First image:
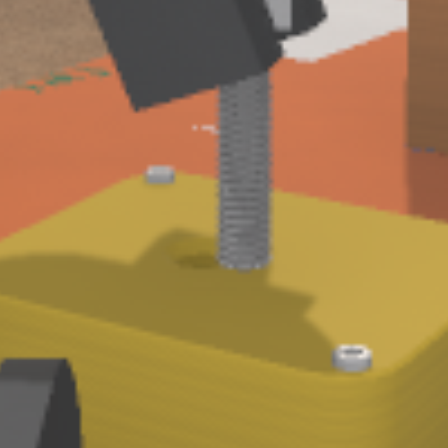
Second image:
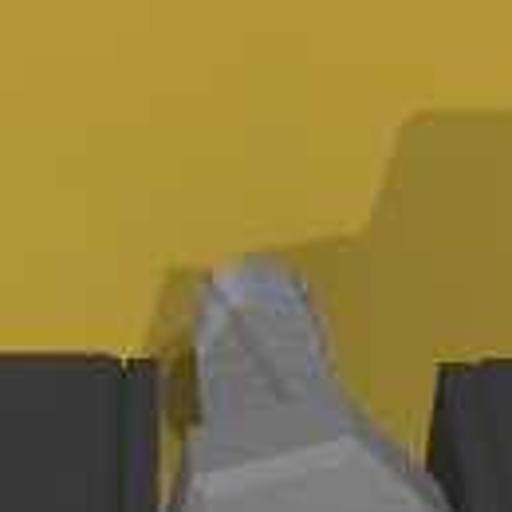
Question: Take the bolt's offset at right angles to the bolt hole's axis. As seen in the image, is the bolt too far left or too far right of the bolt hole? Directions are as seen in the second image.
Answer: Too far right
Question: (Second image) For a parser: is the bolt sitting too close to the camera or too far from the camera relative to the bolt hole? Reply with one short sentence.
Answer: It is too close to the camera.
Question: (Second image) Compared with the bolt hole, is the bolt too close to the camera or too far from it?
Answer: Too close
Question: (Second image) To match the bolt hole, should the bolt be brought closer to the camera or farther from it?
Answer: Farther
